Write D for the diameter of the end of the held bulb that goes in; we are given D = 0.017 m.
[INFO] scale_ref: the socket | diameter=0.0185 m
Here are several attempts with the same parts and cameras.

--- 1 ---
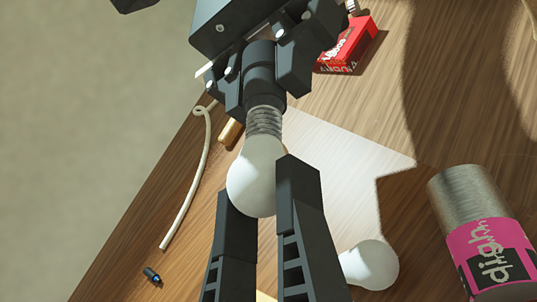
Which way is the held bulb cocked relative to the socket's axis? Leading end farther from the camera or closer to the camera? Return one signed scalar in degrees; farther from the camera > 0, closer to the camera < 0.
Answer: -2
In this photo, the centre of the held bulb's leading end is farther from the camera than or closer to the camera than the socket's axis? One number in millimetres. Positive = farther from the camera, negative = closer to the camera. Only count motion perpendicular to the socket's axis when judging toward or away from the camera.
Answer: 0.0
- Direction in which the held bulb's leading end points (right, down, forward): [0.04, -0.84, 0.54]

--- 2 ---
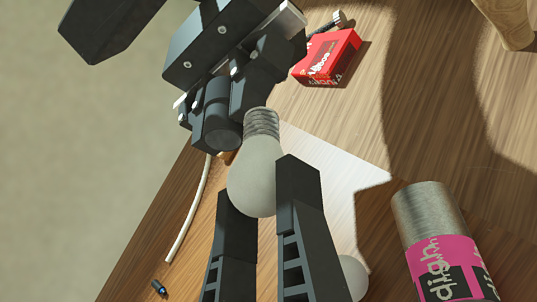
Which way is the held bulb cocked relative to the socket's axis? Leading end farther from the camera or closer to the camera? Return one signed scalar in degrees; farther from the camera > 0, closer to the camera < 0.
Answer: 0
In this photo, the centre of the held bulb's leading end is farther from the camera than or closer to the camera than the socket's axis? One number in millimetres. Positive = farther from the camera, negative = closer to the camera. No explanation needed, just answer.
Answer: -20.2
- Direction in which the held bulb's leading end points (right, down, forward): [-0.01, -0.82, 0.57]

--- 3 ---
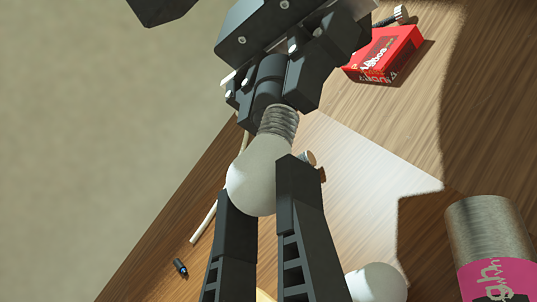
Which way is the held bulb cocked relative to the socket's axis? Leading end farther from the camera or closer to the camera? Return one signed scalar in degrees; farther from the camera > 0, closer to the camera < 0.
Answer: -5
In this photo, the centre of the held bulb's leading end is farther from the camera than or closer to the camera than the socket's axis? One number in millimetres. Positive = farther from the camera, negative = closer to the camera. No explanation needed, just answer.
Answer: -8.0
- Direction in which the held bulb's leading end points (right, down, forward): [0.28, -0.84, 0.47]

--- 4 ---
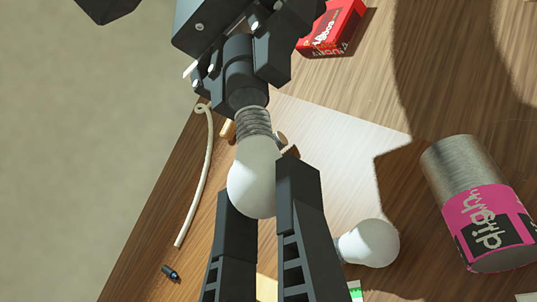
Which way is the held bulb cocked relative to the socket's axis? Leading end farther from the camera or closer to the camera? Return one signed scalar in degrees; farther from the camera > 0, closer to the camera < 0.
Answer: -2
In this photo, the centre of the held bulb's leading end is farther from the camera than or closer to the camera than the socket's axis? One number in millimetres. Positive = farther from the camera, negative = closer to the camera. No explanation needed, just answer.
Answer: -1.5
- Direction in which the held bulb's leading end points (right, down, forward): [-0.14, -0.85, 0.51]

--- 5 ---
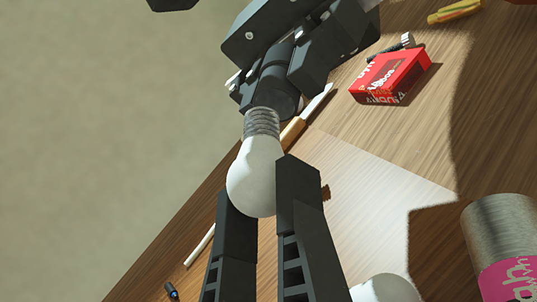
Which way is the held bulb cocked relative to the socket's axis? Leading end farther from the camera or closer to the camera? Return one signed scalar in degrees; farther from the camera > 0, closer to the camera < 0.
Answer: -5
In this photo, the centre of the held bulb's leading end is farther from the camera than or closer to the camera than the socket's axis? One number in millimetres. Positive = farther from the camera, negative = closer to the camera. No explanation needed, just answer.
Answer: 6.7
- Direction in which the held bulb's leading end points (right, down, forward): [0.00, -0.82, 0.57]

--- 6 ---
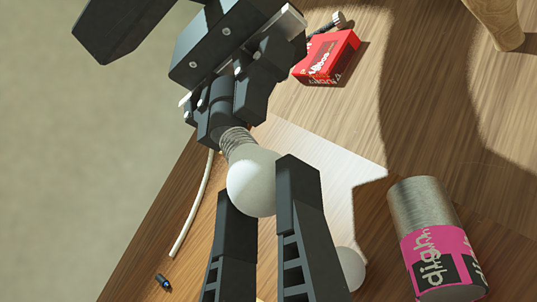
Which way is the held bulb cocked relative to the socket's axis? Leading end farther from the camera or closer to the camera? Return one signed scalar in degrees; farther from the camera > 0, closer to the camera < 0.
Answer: 25
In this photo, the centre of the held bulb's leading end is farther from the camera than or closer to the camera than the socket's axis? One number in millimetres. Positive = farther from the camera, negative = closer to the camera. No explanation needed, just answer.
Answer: -13.6
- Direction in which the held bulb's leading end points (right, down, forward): [-0.38, -0.51, 0.77]

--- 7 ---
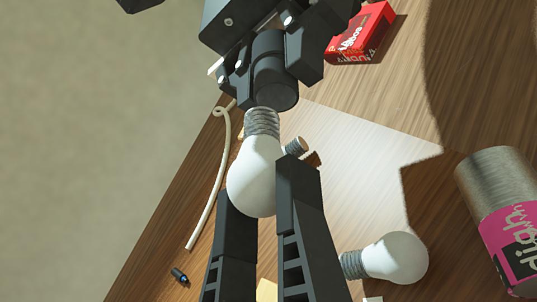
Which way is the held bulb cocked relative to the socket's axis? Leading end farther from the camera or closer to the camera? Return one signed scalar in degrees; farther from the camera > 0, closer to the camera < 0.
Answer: 0
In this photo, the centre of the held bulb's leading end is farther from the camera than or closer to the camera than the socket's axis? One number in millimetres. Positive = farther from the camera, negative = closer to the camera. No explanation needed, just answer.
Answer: 6.9
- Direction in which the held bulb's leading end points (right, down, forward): [0.00, -0.82, 0.57]

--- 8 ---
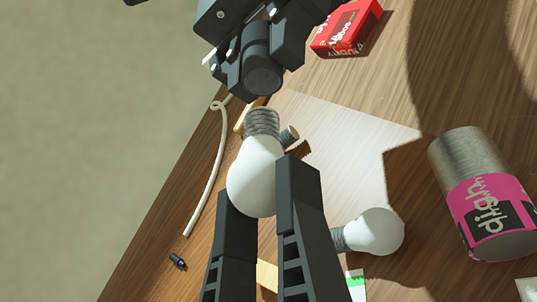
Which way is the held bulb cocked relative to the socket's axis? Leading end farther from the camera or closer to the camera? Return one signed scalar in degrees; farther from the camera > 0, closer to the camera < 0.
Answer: 0
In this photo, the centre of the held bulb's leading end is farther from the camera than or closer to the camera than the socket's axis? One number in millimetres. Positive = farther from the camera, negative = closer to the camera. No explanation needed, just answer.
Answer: 0.0
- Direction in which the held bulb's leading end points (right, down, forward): [0.00, -0.82, 0.57]
